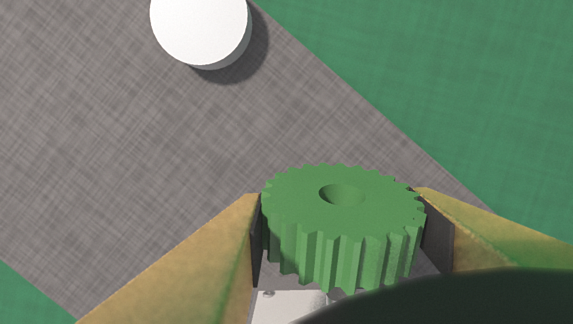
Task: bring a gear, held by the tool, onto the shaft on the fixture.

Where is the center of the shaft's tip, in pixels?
[343, 293]

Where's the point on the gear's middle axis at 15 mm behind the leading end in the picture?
[340, 204]

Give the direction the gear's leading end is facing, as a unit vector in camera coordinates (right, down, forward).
[-0.04, 0.92, 0.39]

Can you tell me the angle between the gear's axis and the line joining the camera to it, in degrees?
55.5°

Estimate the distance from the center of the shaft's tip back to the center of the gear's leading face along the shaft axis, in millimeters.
21.7 mm

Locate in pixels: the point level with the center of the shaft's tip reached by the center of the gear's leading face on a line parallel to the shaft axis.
[338, 295]

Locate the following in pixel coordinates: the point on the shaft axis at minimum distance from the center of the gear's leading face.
[342, 238]

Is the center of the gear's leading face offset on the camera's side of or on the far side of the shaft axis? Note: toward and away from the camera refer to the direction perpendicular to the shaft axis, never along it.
camera's side

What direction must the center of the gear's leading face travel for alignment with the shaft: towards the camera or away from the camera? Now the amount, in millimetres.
away, 1.5 mm

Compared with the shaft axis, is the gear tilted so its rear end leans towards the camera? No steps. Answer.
yes

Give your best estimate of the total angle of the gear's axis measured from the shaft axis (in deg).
17.0°
